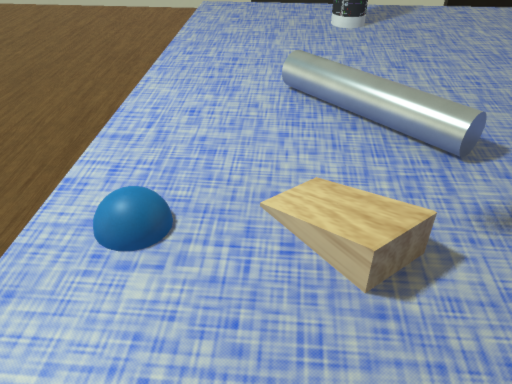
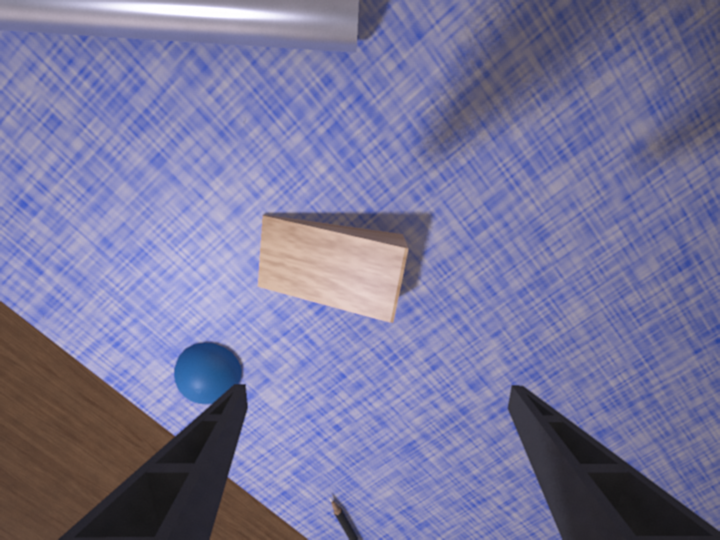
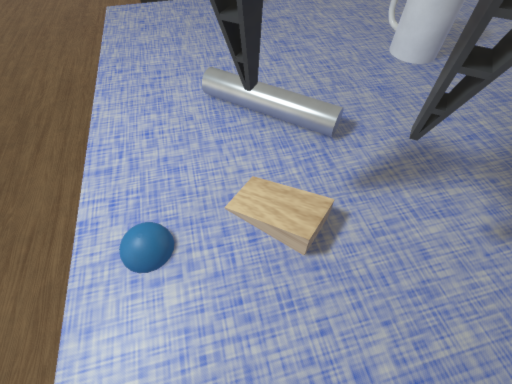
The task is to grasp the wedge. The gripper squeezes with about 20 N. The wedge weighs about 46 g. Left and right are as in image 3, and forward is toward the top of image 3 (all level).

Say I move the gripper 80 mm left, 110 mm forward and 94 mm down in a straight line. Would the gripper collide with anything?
No.
